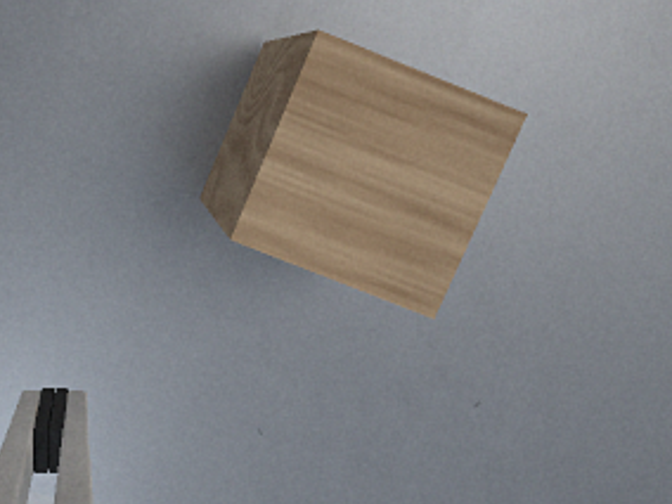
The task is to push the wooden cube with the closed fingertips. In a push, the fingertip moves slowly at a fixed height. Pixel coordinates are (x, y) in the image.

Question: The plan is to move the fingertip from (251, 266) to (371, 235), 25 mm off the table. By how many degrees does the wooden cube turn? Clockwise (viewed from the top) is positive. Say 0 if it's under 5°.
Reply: -25
